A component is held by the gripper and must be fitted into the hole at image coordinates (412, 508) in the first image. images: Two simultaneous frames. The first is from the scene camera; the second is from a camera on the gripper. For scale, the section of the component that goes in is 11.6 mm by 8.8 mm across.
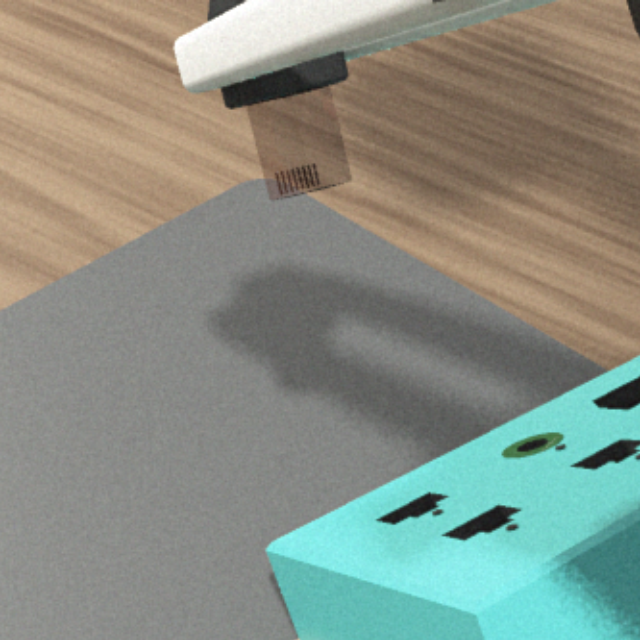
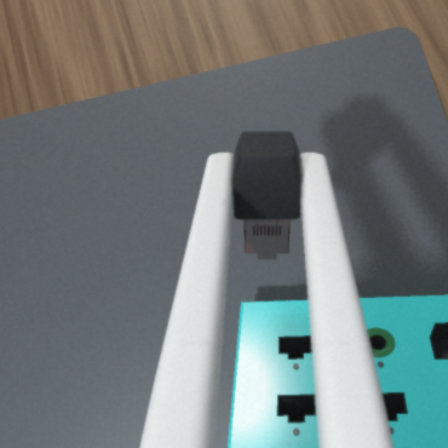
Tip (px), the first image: (311, 191)
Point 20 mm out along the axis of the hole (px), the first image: (376, 402)
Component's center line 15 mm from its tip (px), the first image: (287, 95)
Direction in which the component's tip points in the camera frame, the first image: [0.23, 0.95, 0.22]
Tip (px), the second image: (266, 245)
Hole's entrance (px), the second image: (295, 344)
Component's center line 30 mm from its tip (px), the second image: (266, 154)
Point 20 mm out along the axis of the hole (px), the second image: (291, 306)
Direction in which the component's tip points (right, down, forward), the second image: [0.00, 0.80, 0.60]
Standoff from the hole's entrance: 58.2 mm
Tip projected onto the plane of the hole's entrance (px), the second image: (284, 371)
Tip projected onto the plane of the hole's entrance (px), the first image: (425, 524)
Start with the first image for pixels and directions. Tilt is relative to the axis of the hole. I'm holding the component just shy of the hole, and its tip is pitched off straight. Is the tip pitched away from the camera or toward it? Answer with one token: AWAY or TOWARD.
TOWARD
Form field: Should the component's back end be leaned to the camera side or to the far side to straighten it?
The back end should be leaned 2° to the camera side.
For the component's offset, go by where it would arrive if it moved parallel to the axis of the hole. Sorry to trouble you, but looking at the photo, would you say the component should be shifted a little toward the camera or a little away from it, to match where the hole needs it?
away
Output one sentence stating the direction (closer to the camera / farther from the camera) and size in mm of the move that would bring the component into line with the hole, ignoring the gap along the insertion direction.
Move it 10.9 mm farther from the camera.
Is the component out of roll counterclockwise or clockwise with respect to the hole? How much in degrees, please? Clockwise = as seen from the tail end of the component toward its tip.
Counterclockwise, 2°
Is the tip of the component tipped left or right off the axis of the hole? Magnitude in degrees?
Left, 5°
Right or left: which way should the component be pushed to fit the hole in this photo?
It should be pushed to the left.
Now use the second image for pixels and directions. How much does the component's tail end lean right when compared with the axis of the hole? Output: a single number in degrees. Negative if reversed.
6
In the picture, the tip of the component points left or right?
left
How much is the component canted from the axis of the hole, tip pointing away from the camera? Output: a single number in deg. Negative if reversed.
1
